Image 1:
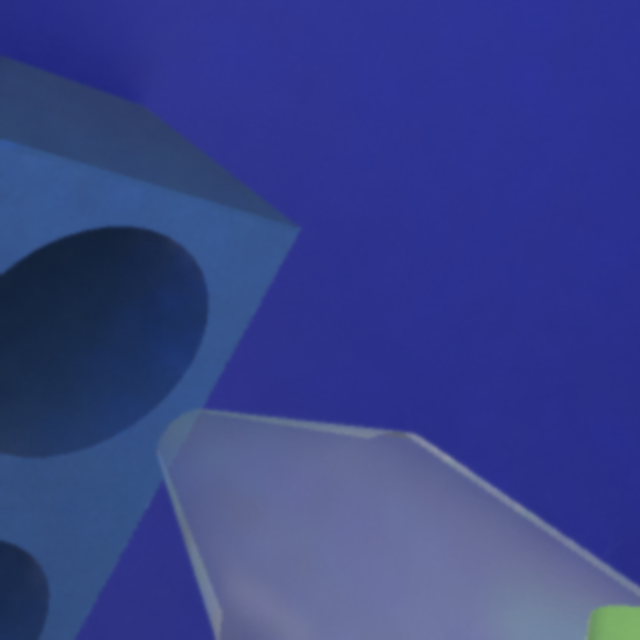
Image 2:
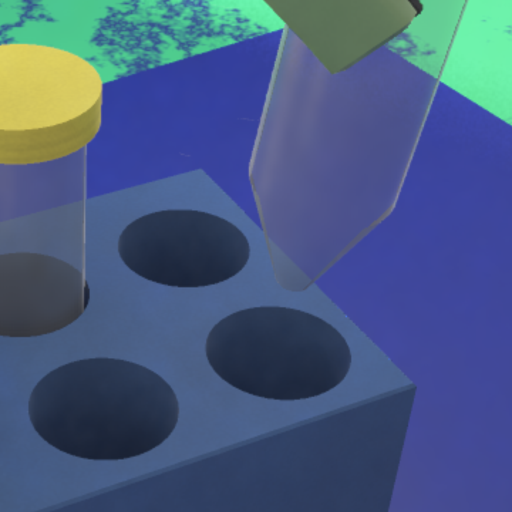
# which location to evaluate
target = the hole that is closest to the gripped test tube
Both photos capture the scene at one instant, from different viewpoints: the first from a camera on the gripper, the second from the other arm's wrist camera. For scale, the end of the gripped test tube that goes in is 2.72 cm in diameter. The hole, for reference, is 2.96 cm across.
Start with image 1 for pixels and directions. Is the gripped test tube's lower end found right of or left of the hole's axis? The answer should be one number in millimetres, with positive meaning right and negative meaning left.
0.7
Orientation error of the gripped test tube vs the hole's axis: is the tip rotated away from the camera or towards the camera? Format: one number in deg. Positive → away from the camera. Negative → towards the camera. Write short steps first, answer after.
Tip at (185, 437)
30 mm back along its center line: (377, 588)
If it were straight, that would be at (342, 603)
The difference has a component of 16.4 px away from the camera
At about 6.1 px/mm, that's 16.4 / 6.1 = 2.7 mm
Its back end leans asin(2.7 / 30) = 5° that way, so its tip points towards the camera
=> -5
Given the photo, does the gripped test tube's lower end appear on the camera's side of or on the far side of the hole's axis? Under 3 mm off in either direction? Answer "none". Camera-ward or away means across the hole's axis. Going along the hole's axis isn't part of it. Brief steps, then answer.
Image 1: tip at (185, 437), hole at (86, 343)
Image 2: tip at (292, 279), hole at (277, 351)
Let g be the gap along the axis, d the offset away from image 1's camera, and s the offset to the right in image 1
s ≈ 0.7 mm
In image 1 it looks 14.4 mm out along the axis: 0.64 g + 0.77 d = 14.4
In image 2 it looks 14.2 mm out along the axis: 0.77 g - 0.64 d + 0.08 s = 14.2
Solving: g = 20.1 mm, d = 2.0 mm
=> none
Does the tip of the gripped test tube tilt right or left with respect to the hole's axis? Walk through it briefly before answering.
Tip at (185, 437)
30 mm back along its center line: (377, 588)
If it were straight, that would be at (342, 603)
The difference has a component of 36.7 px right
At about 11.59 px/mm, that's 36.7 / 11.59 = 3.2 mm
Its back end leans asin(3.2 / 30) = 6° that way, so its tip points left
=> left
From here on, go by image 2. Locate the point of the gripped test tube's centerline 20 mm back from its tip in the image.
(317, 200)
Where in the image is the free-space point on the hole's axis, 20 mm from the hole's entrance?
(288, 273)
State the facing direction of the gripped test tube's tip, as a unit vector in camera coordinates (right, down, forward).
[-0.09, 0.68, 0.73]
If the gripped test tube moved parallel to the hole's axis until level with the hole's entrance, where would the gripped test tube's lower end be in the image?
(281, 357)
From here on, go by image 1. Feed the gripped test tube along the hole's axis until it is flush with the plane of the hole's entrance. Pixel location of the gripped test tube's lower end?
(101, 348)
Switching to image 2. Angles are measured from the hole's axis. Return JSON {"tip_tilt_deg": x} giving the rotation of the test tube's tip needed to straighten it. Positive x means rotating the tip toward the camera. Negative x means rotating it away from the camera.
{"tip_tilt_deg": 4}
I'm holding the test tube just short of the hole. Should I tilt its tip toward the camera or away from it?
Toward the camera.
